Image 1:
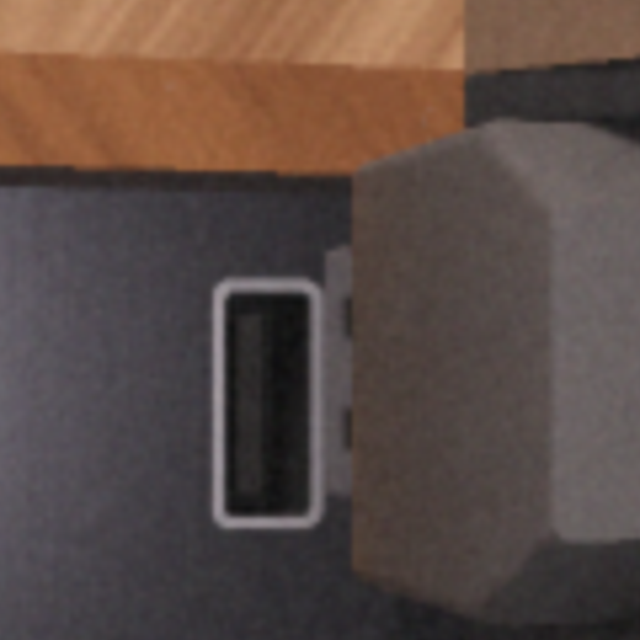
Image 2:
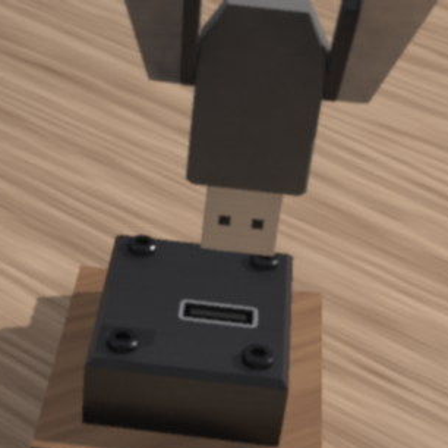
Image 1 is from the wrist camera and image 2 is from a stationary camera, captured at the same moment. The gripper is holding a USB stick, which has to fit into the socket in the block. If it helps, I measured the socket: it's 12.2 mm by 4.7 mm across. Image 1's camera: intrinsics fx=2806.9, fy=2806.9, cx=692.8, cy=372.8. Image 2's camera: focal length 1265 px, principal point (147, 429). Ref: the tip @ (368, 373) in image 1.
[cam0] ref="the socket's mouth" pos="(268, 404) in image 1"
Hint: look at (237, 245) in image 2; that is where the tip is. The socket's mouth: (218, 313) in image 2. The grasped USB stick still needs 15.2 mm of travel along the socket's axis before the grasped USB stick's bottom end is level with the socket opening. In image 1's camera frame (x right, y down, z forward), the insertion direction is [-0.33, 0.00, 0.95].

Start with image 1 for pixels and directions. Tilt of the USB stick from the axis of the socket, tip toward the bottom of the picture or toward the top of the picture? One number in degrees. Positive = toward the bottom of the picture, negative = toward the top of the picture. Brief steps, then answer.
Tip at (368, 373)
30 mm back along its center line: (534, 373)
If it were straight, that would be at (534, 373)
The difference has a component of 0.0 px toward the bottom of the picture
At about 25.55 px/mm, that's 0.0 / 25.55 = 0.0 mm
Its back end leans asin(0.0 / 30) = 0° that way
=> 0

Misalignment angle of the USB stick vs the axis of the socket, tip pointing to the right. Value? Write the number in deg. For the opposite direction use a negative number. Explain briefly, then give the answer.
Tip at (368, 373)
30 mm back along its center line: (534, 373)
If it were straight, that would be at (534, 373)
The difference has a component of 0.0 px to the right
At about 24.63 px/mm, that's 0.0 / 24.63 = 0.0 mm
Its back end leans asin(0.0 / 30) = 0° that way
=> 0

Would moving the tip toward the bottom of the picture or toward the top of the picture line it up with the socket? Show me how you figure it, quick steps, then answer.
Tip at (368, 373), socket at (268, 404)
Gap along the axis ≈ 15.2 mm
Pushed straight in, it lands at (308, 373)
Its miss has a component of 30.7 px toward the top of the picture
Scale that way ≈ 18.44 px/mm
Offset = 30.7 / 18.44 = 1.7 mm
=> Down
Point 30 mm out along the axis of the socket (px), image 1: (392, 411)
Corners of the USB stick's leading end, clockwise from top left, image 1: (323, 250), (413, 252), (413, 494), (323, 495)
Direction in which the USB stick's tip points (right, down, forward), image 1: [-0.33, 0.00, 0.95]
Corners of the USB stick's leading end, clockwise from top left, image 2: (201, 234), (274, 242), (273, 257), (199, 248)
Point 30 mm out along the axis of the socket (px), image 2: (238, 155)
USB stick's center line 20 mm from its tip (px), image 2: (252, 133)
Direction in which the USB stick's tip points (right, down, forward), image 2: [-0.07, 0.76, 0.64]
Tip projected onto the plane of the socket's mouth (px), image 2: (227, 322)

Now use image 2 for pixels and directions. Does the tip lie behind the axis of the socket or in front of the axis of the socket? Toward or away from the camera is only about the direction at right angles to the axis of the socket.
In front

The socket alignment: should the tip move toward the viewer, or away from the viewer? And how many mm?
2.2 mm away
